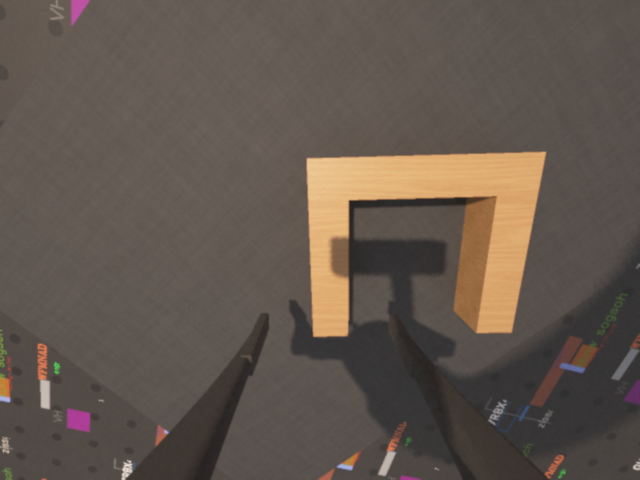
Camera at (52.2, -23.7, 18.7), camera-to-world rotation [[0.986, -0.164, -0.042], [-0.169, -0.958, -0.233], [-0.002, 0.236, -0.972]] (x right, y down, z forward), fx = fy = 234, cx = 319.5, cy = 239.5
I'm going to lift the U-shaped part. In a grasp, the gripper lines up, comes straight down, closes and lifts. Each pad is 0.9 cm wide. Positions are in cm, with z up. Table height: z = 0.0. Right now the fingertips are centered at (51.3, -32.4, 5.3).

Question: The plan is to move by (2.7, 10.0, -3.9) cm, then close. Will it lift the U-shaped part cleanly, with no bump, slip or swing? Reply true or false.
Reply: false

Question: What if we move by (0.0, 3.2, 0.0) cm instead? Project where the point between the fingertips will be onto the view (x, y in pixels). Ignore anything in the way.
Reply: (319, 275)

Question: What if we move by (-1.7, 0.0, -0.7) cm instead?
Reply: (303, 319)

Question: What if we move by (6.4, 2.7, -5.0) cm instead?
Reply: (399, 244)

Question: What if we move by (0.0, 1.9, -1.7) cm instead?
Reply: (323, 283)

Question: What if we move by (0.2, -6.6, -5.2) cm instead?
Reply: (340, 352)

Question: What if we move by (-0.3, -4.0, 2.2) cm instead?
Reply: (336, 402)

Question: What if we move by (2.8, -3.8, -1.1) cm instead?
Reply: (374, 353)

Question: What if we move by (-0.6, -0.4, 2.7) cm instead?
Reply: (319, 359)
